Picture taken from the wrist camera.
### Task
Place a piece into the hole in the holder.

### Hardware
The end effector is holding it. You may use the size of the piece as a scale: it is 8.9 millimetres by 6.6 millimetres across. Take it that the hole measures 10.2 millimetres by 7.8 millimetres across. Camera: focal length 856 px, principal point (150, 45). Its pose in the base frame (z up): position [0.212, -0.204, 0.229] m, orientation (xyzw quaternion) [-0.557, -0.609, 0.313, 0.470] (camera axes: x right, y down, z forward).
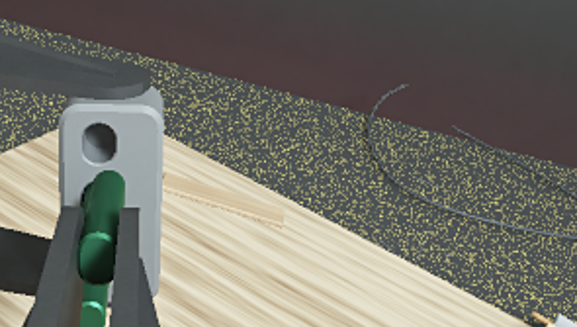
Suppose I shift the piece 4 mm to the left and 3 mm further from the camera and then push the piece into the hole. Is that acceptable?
No. Tilt the piece's back end 9° further from the camera, pivoting on its tip. Then make that move, and slide it straight in.
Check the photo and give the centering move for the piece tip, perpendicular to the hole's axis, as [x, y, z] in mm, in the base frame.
[0.0, -3.4, -3.3]
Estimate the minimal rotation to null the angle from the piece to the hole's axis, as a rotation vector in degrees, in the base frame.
[1, 9, 2]
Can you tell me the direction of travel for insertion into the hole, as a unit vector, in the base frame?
[-0.99, 0.09, -0.09]
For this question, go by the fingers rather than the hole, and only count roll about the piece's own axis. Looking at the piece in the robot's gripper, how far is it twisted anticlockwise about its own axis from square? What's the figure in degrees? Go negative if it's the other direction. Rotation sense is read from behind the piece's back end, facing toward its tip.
0
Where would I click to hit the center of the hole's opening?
(98, 144)
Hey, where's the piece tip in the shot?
(109, 190)
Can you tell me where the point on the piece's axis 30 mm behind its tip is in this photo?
(100, 246)
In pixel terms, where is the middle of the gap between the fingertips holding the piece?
(103, 238)
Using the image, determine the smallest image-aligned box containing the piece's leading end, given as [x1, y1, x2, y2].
[95, 172, 122, 209]
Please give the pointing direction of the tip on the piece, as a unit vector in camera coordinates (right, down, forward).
[0.00, -0.13, 0.99]
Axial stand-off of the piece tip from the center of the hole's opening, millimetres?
29 mm
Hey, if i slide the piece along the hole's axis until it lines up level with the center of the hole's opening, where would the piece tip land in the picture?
(116, 134)
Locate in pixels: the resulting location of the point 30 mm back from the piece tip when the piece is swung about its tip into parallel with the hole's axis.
(99, 271)
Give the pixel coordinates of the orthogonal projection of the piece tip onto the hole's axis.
(89, 201)
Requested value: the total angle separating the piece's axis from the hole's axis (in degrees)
9°
